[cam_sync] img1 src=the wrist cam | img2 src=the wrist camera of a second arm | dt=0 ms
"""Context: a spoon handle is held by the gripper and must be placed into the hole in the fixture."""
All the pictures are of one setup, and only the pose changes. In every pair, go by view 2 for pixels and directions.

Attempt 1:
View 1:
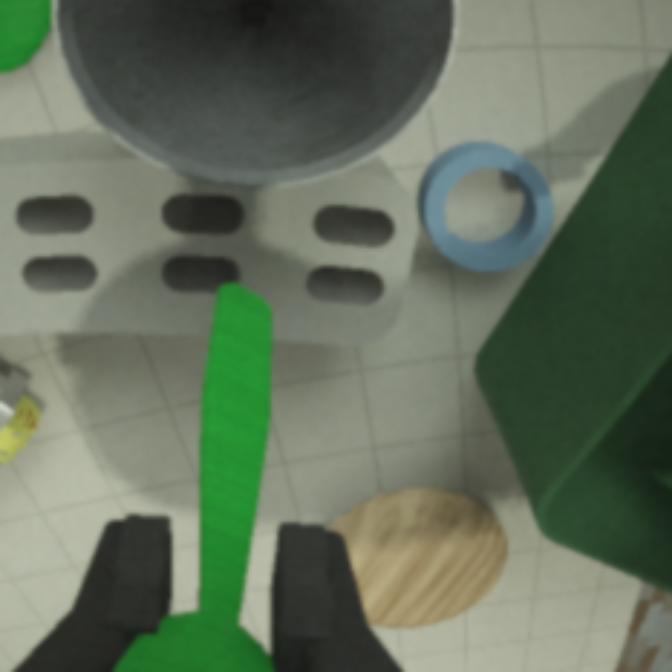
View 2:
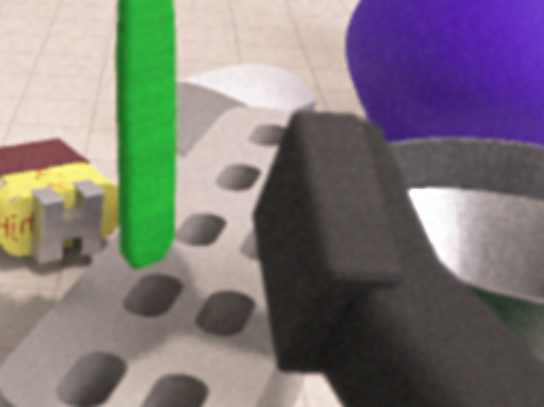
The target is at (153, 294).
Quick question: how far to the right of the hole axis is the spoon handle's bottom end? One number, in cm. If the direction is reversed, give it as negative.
-0.17
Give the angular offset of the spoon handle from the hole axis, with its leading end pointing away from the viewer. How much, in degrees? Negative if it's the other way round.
-3
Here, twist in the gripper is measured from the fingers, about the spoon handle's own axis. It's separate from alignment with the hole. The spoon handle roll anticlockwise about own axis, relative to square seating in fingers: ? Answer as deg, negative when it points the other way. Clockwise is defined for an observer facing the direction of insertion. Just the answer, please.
-28

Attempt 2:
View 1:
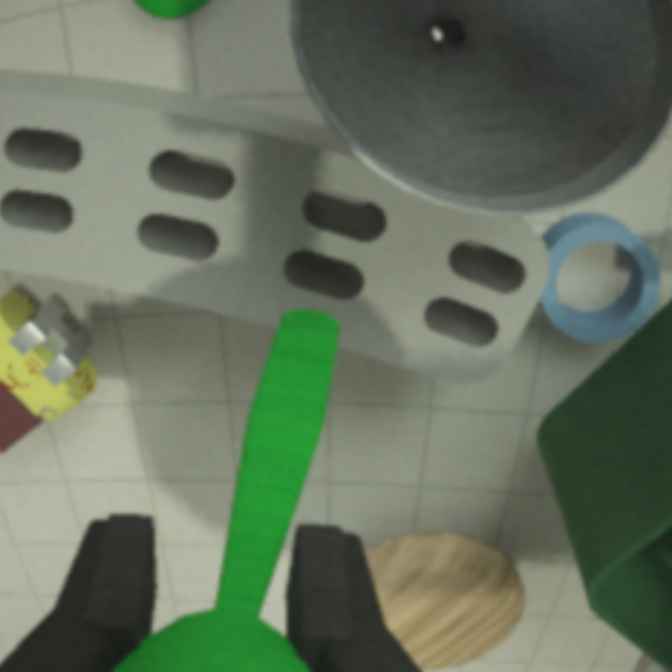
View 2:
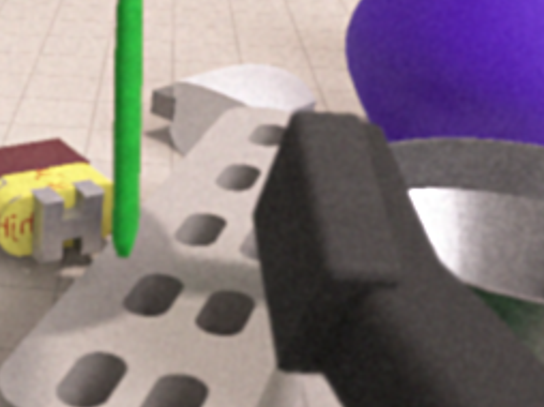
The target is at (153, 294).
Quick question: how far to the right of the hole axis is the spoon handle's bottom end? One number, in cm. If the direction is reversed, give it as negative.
-0.64
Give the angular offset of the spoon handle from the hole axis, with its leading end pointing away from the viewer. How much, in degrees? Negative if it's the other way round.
-5
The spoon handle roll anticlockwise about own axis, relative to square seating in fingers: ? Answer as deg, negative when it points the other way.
0

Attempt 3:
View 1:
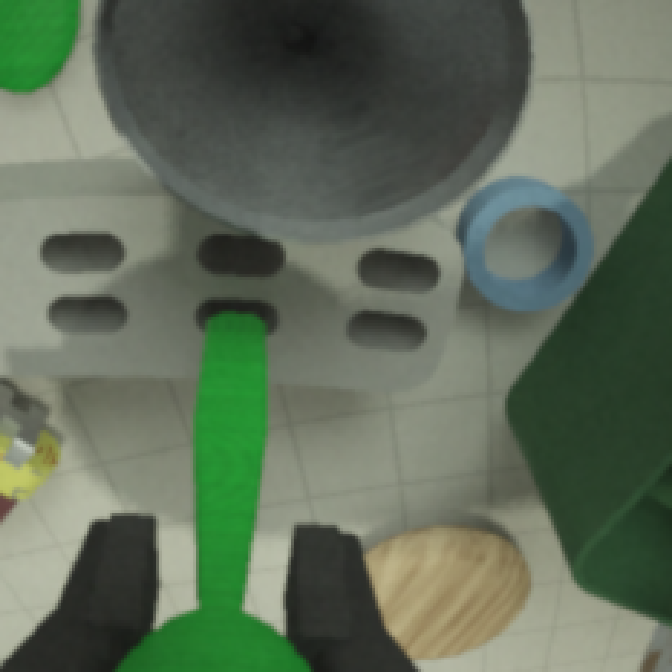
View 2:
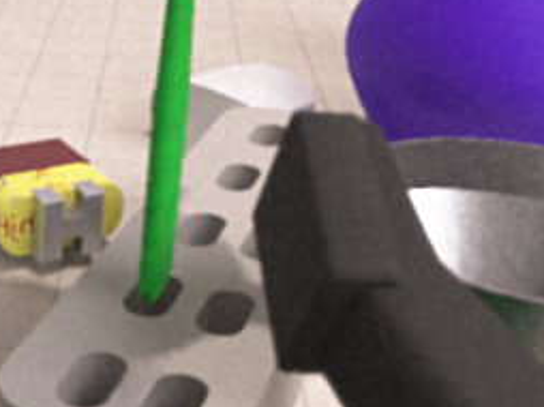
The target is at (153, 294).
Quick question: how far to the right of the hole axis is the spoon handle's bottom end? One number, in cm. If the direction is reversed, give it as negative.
0.00
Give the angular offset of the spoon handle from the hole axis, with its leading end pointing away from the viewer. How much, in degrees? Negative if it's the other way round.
0
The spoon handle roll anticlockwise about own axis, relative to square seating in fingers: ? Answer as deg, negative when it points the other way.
0

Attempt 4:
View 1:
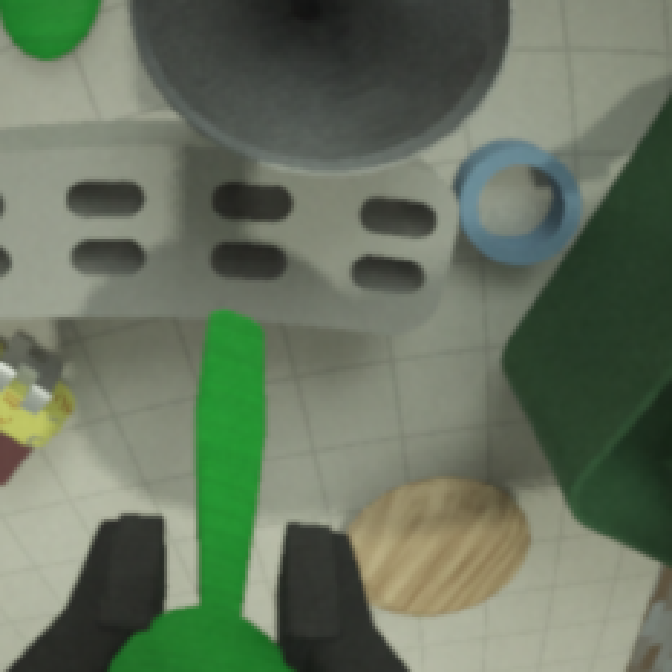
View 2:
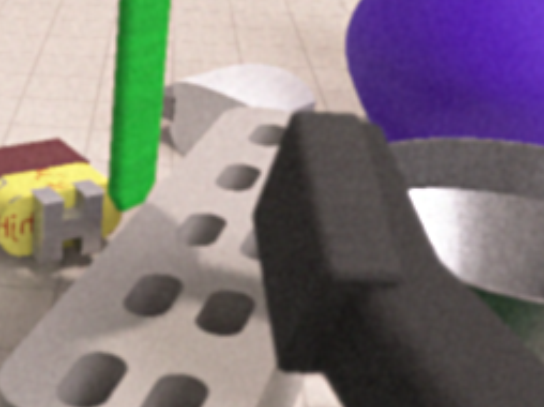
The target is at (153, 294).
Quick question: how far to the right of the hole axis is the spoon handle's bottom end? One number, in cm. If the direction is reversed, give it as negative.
-0.61
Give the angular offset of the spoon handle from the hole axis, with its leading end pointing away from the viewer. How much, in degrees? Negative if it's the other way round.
0
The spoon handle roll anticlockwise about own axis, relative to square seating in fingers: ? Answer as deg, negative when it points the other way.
-19

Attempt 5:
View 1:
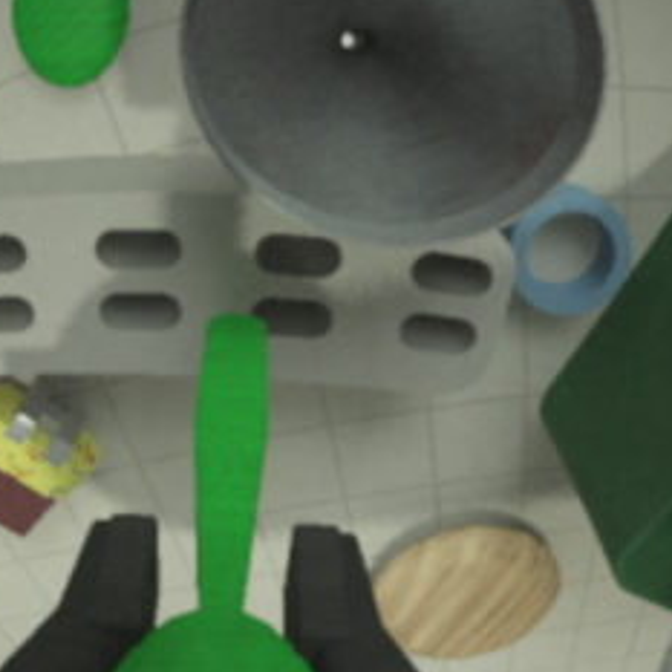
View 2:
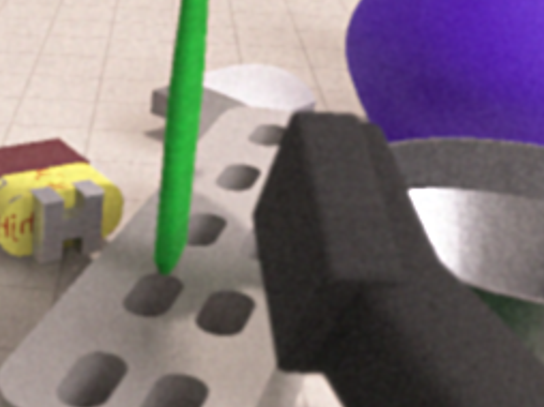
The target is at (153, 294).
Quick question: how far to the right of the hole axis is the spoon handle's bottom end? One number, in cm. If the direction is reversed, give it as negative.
0.25
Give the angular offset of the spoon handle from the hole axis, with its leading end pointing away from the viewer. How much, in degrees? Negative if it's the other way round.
0
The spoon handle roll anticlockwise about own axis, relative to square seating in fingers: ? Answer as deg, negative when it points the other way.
-1

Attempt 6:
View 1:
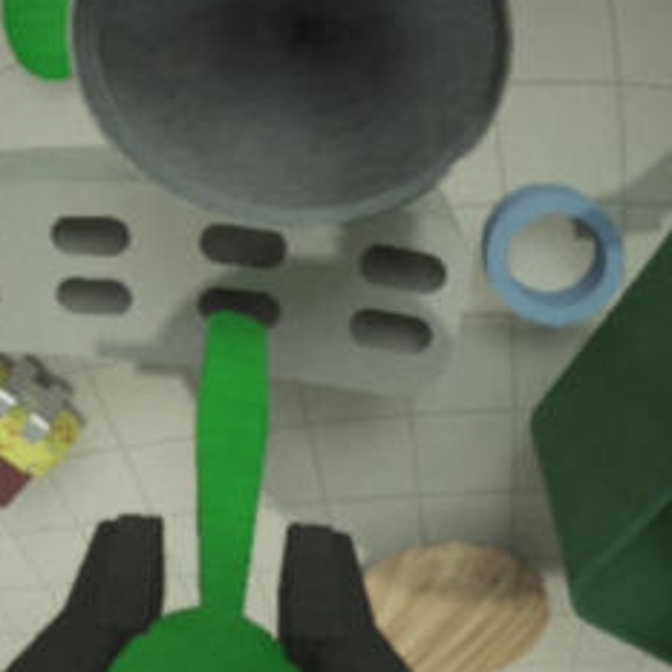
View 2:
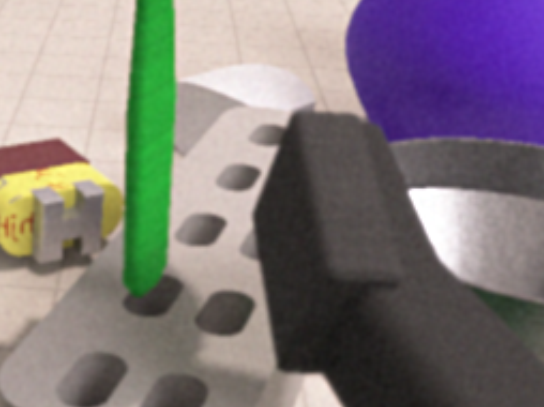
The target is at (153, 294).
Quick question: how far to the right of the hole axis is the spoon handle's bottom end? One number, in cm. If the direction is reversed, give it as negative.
-0.19
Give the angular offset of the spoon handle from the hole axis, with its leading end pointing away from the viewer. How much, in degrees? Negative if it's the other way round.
8
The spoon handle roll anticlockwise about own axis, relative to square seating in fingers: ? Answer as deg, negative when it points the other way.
-15
